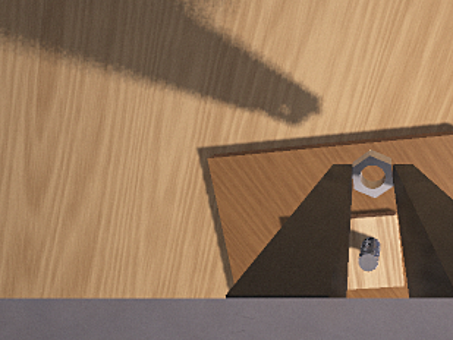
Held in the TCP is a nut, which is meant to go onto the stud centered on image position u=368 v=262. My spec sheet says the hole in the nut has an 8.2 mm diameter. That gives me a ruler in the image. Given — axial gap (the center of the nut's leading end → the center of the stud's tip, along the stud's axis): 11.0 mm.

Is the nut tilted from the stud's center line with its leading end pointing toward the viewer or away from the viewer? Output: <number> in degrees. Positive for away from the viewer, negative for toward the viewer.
-4

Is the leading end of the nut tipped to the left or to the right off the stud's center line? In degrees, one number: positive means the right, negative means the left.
-3

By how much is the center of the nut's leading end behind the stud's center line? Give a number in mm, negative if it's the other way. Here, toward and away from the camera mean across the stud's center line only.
-40.0
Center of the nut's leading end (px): [373, 170]
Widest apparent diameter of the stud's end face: 20 px
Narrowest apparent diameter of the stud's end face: 18 px
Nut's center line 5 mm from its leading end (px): [372, 175]
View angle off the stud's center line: 27°
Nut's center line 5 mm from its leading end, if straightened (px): [372, 174]
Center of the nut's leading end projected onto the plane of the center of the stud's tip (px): [375, 161]
